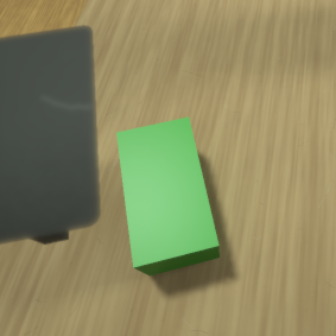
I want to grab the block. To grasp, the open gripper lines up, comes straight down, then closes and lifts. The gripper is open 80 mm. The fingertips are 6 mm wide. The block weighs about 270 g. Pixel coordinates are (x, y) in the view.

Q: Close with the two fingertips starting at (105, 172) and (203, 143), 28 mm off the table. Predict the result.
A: It's held firmly, and lifts cleanly.
